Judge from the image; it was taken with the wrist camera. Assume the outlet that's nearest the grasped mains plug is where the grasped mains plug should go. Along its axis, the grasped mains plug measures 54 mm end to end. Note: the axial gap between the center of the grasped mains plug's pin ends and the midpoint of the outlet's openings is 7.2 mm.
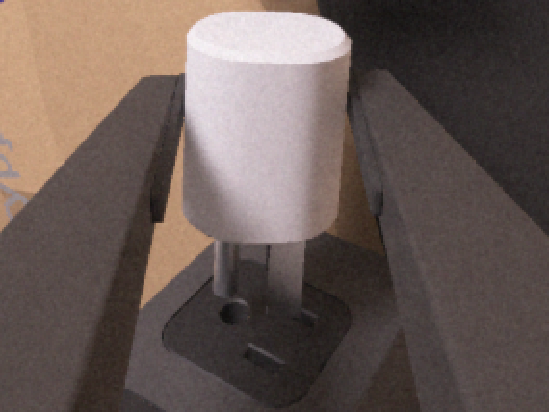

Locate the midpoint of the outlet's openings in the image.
(258, 324)

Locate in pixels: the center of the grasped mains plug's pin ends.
(255, 291)

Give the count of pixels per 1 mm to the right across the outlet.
5.1

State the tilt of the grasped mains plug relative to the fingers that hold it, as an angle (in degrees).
95 deg

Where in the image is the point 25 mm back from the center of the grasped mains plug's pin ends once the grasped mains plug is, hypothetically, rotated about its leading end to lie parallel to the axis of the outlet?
(256, 178)

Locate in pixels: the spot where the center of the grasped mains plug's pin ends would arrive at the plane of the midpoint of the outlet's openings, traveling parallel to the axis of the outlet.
(255, 322)

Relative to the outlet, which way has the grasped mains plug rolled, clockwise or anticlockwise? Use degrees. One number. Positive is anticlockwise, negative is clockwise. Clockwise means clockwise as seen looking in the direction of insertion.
+34

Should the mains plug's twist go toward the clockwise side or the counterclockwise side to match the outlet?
clockwise

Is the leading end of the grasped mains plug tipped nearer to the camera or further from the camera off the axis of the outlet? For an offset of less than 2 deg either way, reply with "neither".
Nearer

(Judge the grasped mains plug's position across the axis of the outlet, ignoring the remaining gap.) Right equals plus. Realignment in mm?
1 mm

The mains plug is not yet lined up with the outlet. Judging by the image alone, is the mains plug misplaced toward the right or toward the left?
Toward the left

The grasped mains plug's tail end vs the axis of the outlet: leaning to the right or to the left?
Right

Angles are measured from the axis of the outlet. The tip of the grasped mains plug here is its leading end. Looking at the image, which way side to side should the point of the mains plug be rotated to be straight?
Right
